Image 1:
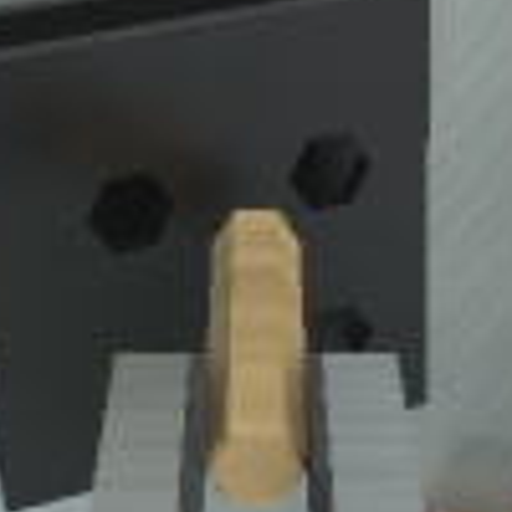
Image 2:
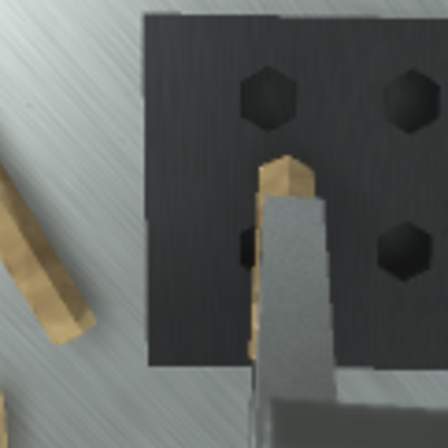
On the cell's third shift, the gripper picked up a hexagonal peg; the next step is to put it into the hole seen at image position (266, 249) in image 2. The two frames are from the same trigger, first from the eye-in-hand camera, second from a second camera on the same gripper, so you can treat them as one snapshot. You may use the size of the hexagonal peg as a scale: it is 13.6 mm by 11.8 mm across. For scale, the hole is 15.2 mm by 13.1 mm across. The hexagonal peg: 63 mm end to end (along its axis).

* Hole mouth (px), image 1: (131, 213)
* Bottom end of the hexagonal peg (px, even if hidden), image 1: (256, 240)
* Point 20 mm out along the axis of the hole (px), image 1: (166, 264)
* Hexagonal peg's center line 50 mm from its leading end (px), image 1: (255, 410)
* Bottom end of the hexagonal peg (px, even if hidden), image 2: (285, 181)
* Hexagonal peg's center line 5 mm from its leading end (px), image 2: (285, 191)
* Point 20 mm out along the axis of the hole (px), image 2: (265, 265)
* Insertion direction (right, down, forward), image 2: [-0.01, -0.23, 0.97]
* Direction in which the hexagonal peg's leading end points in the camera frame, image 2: [0.00, -0.55, 0.84]
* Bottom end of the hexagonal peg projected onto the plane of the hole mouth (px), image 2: (285, 176)
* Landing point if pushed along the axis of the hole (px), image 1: (234, 215)
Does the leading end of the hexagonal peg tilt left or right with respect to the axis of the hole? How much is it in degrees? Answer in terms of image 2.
Unclear from this view: somewhere between 13 degrees left and 18 degrees right. A closer look or another angle would help.
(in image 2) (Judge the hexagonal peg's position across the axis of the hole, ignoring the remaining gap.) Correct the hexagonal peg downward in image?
Yes
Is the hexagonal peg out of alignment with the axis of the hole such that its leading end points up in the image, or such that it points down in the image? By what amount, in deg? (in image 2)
Unclear from this view: somewhere between 47 degrees up and 16 degrees up. A closer look or another angle would help.
